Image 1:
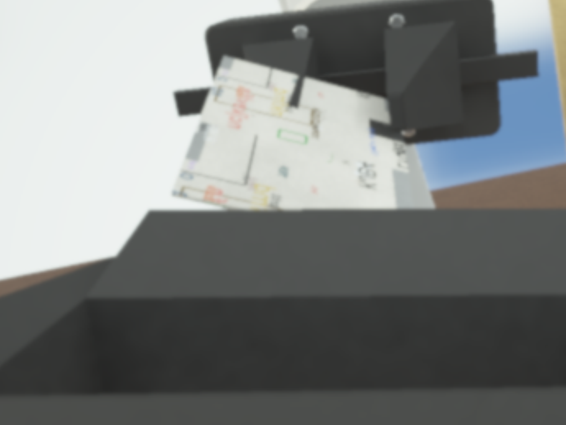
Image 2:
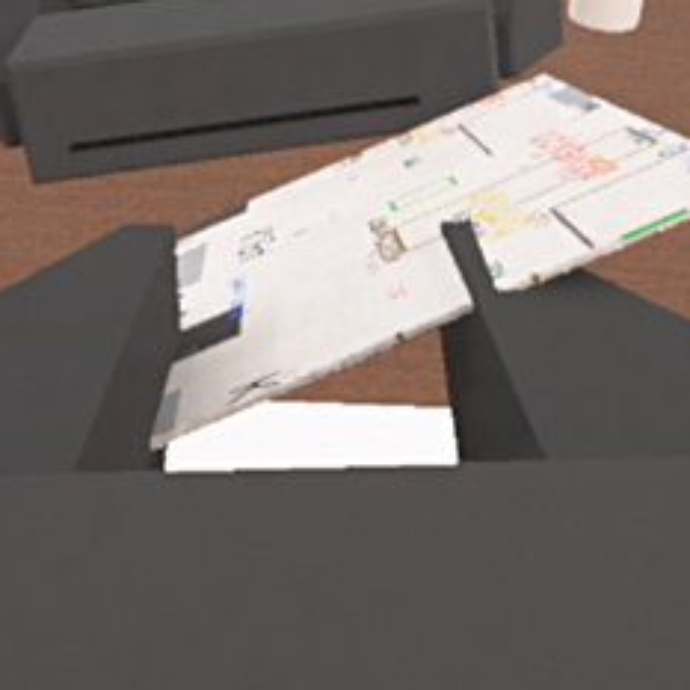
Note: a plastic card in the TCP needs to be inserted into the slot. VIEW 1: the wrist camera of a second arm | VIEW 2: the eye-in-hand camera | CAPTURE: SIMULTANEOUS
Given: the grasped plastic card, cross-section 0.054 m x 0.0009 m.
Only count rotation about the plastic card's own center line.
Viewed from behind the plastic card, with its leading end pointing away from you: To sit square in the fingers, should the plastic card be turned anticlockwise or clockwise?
clockwise
